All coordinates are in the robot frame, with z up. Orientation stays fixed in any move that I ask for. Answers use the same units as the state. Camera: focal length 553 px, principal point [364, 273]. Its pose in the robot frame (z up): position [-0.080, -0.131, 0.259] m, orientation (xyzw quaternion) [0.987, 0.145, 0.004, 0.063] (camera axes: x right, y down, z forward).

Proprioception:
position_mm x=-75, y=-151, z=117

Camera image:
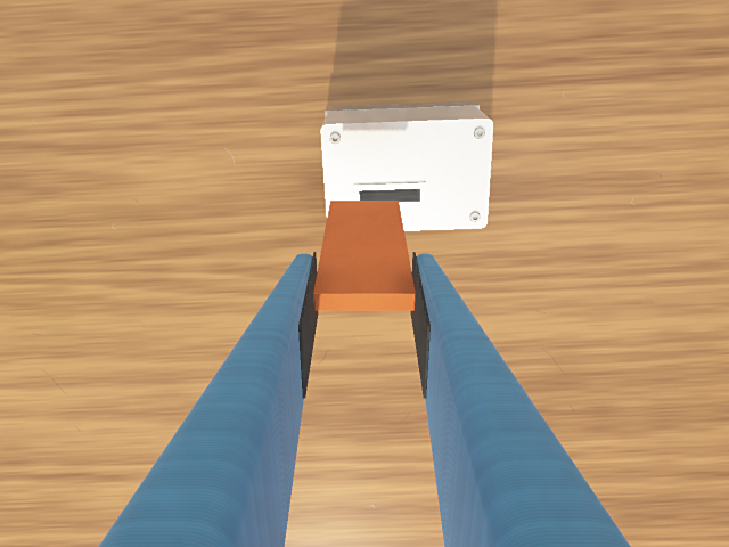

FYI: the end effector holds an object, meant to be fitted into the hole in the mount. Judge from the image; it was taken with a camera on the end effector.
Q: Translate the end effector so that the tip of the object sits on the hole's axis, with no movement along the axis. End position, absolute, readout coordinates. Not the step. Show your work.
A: Now at x=-75, y=-151, z=117
Move by x=11, y=-2, z=-2
x: -75 + 11 = -64
y: -151 - 2 = -153
z: 117 - 2 = 115
Final answer: x=-64, y=-153, z=115
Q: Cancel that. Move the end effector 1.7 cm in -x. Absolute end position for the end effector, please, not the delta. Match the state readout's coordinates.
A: x=-92, y=-151, z=117
